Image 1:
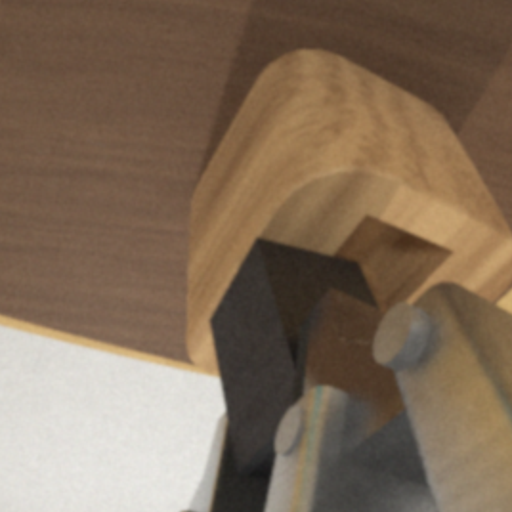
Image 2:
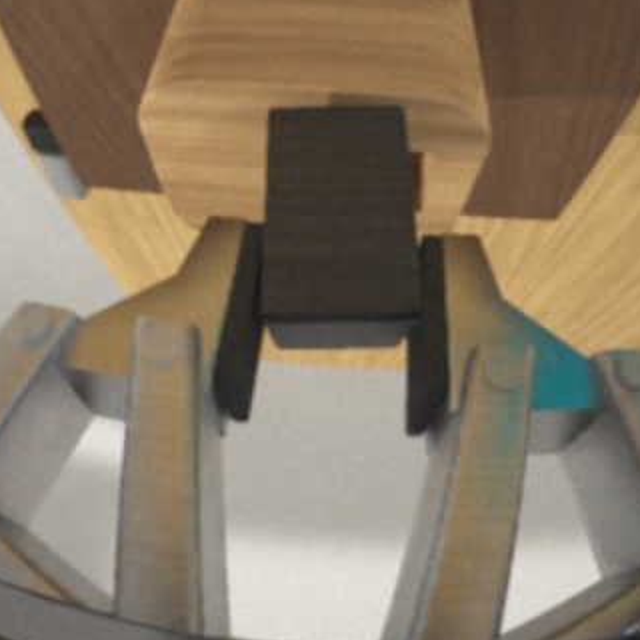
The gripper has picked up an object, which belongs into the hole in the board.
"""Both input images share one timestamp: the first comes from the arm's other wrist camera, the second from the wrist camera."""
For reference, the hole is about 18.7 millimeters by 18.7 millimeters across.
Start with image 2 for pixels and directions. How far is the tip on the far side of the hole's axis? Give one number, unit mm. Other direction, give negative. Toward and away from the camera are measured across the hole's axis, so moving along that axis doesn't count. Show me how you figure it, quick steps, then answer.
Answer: Image 2: tip at (335, 138), hole at (377, 181)
Image 1: tip at (281, 287), hole at (379, 271)
Let g be the gap along the axis, d the offset away from image 2's camera, and s the offset to the right in image 2
s ≈ -6.9 mm
In image 2 it looks -6.3 mm out along the axis: 0.84 g + 0.55 d + 0.02 s = -6.3
In image 1 it looks -15.5 mm across the axis (right is positive): 0.71 d + 0.7 s = -15.5
Solving: g = 2.5 mm, d = -15.0 mm
Final answer: -15.0
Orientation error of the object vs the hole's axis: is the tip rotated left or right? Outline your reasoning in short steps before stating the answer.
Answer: Tip at (335, 138)
20 mm back along its center line: (338, 269)
If it were straight, that would be at (326, 263)
The difference has a component of 12.2 px right
At about 7.77 px/mm, that's 12.2 / 7.77 = 1.6 mm
Its rear end leans asin(1.6 / 20) = 5° that way, so its tip points left
Final answer: Left
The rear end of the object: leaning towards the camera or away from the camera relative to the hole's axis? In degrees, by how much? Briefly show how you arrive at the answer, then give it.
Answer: Tip at (335, 138)
20 mm back along its center line: (338, 269)
If it were straight, that would be at (326, 263)
The difference has a component of 6.5 px away from the camera
At about 3.22 px/mm, that's 6.5 / 3.22 = 2.0 mm
Its rear end leans asin(2.0 / 20) = 6° that way, so its tip points towards the camera
Final answer: Away, 6 degrees
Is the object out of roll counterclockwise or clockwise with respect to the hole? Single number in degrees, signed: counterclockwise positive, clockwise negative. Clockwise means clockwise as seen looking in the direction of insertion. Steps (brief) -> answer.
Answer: Across its tip, its midline runs from (279, 138) to (390, 137)
Matched to the hole, that would run from (279, 138) to (390, 138)
So it's rolled about 2° counterclockwise
Final answer: 2
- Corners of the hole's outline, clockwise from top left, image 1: (366, 213), (454, 251), (389, 317), (303, 291)
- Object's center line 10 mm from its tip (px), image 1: (296, 335)
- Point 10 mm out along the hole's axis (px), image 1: (392, 317)
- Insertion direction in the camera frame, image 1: [-0.08, -0.74, 0.67]
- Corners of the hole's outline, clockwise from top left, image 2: (323, 145), (442, 153), (421, 212), (320, 205)
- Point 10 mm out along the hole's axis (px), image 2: (376, 234)
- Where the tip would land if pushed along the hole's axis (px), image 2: (335, 124)
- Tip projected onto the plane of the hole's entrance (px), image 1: (280, 276)
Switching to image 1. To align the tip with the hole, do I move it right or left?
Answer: Right
